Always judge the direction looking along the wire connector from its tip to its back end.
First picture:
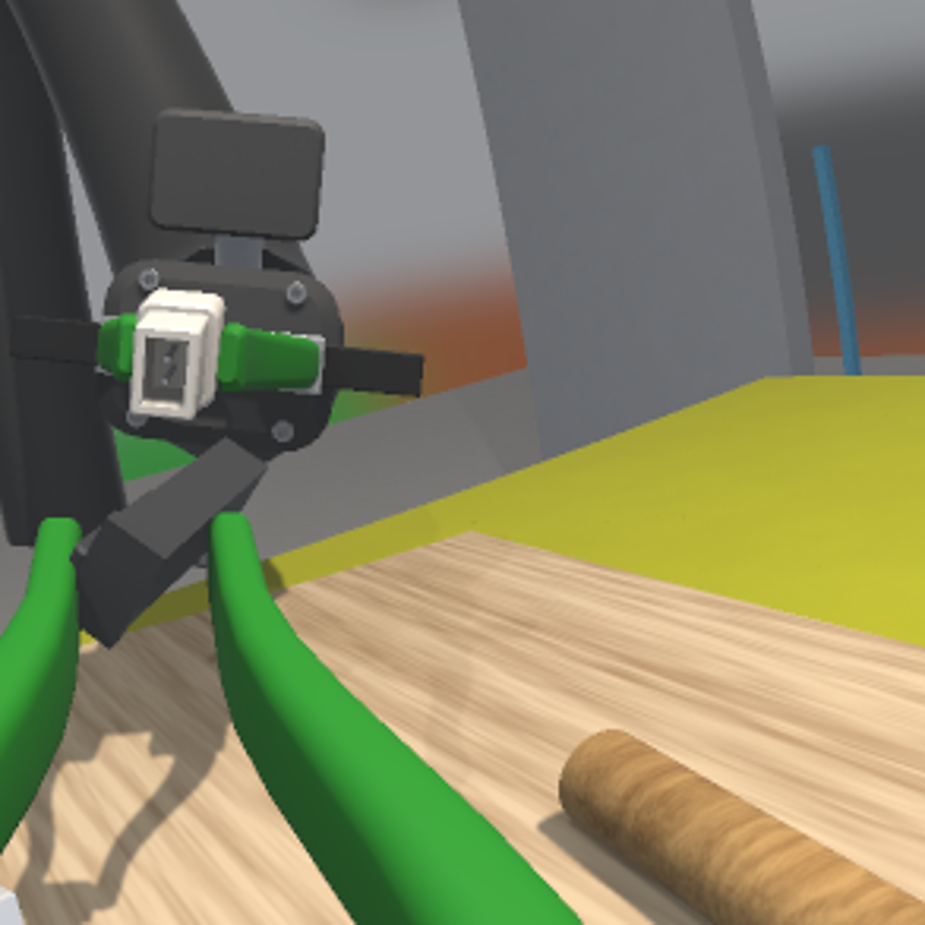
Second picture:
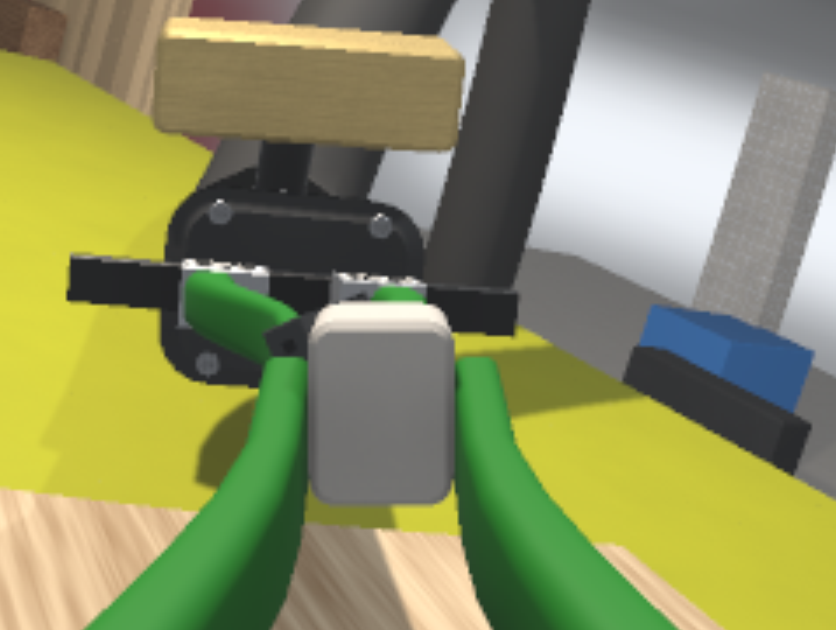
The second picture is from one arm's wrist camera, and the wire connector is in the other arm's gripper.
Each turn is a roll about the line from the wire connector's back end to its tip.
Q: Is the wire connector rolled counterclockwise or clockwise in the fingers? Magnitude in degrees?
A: 30.3 deg counterclockwise

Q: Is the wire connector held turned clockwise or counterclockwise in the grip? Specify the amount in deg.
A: 30.3 deg counterclockwise
